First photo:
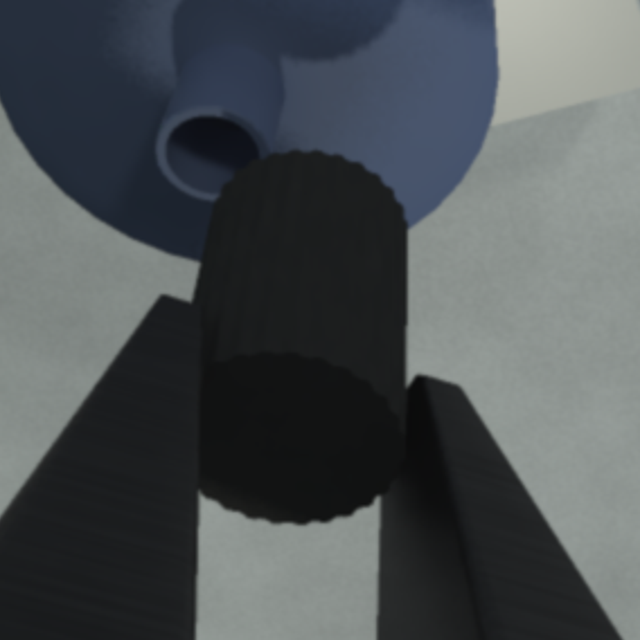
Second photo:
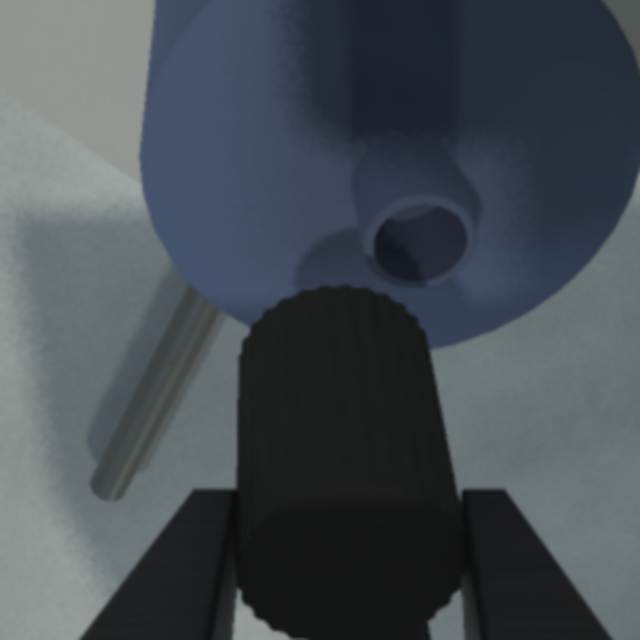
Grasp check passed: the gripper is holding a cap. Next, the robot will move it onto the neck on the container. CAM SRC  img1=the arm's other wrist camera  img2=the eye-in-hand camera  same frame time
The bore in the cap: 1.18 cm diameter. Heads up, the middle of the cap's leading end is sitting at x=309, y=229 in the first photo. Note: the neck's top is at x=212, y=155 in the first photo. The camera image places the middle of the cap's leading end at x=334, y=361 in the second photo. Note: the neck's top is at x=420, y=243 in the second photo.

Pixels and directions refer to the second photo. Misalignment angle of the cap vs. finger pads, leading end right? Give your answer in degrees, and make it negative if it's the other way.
-5
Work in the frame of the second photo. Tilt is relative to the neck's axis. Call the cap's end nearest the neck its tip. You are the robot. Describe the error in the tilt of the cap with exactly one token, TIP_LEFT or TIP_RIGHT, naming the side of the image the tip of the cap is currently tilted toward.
TIP_RIGHT
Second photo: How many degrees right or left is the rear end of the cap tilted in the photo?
2° left.
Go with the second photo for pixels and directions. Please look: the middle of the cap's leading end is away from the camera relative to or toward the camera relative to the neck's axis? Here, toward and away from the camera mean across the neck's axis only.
Away
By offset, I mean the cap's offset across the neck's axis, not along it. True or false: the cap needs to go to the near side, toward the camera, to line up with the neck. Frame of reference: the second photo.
True
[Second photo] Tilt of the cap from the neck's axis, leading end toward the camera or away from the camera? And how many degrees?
0°
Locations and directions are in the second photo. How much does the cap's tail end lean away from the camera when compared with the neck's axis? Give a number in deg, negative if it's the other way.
0
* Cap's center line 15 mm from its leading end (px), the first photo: x=292, y=374
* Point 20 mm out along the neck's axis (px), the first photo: x=164, y=320
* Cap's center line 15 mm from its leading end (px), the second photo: x=347, y=503
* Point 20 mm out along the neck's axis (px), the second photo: x=461, y=403
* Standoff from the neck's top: 10 mm
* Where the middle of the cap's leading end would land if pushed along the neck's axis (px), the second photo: x=325, y=289
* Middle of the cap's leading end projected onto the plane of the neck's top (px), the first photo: x=320, y=157
